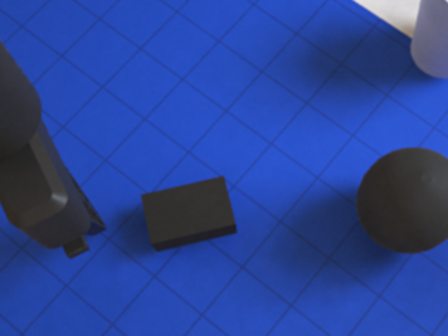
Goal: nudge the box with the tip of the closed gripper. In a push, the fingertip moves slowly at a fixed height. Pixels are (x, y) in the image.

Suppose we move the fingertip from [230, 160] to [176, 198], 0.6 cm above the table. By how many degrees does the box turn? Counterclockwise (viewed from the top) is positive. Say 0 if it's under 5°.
10
